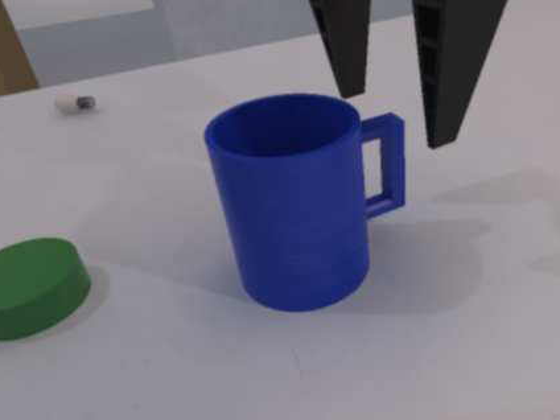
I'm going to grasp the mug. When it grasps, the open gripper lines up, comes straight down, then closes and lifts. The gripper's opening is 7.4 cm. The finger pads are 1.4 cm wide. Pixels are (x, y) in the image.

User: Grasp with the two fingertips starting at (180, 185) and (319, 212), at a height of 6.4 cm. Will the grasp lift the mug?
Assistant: No.
